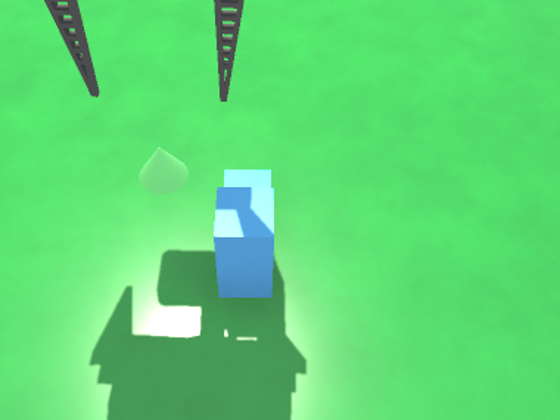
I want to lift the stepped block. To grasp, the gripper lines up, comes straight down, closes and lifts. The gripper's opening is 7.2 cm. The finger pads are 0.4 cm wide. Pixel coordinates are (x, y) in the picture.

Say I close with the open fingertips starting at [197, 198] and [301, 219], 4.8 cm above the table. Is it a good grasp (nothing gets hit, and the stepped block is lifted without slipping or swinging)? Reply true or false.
false
